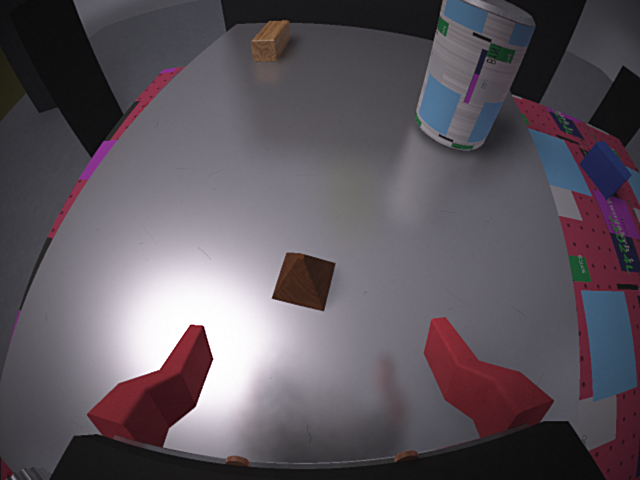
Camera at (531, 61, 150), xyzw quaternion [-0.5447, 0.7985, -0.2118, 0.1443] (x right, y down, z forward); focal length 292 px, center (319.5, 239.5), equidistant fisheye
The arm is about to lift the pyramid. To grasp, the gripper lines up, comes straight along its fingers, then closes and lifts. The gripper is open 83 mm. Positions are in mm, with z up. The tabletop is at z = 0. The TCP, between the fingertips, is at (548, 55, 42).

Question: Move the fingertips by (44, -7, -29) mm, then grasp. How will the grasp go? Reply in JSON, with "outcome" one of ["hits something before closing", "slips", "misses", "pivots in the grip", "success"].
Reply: {"outcome": "success"}
